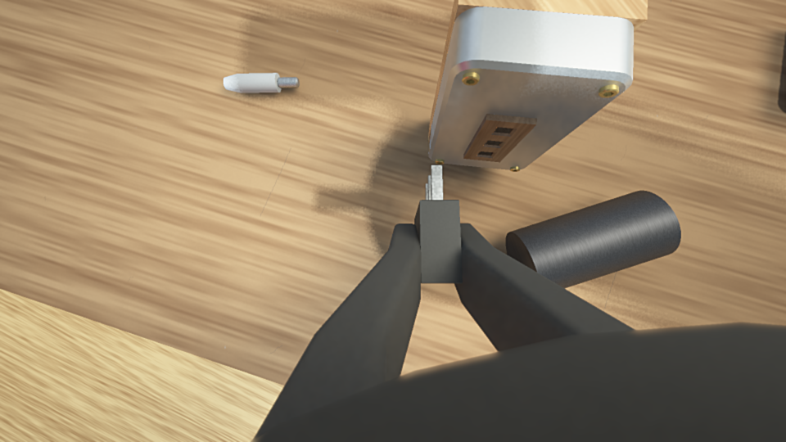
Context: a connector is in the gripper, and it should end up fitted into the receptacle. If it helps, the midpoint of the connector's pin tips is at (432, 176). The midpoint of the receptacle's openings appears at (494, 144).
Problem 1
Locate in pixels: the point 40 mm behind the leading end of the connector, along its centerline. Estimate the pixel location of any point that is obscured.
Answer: (435, 280)
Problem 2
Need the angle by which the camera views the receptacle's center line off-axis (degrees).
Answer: 69°
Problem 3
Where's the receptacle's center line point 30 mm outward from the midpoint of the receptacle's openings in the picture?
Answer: (488, 224)
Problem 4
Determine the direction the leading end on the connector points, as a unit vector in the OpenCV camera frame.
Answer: [0.00, -0.98, 0.18]
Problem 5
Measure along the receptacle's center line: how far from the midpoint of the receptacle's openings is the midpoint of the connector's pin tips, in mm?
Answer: 12.5 mm
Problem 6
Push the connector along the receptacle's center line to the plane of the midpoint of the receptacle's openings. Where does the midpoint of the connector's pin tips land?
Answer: (435, 146)
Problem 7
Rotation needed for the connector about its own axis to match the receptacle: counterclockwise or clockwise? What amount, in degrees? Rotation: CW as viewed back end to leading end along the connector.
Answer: counterclockwise, 1°
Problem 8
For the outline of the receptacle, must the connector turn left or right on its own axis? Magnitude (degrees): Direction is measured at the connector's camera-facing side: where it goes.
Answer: left, 1°
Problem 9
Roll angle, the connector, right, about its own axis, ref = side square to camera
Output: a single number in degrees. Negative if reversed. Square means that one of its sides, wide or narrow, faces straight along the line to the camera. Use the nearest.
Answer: 6
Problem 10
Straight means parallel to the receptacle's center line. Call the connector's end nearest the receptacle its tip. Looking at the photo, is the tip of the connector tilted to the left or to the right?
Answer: To the left.
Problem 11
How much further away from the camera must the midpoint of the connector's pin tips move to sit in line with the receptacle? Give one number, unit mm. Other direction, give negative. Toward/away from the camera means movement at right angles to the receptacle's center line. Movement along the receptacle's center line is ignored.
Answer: -4.5
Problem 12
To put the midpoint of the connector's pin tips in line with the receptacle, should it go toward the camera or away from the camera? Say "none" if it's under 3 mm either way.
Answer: toward
